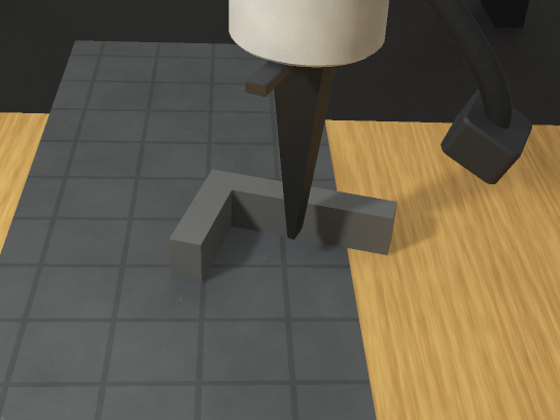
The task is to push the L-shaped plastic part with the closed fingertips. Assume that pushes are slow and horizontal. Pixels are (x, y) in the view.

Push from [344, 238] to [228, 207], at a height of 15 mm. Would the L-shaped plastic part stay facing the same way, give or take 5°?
Yes.
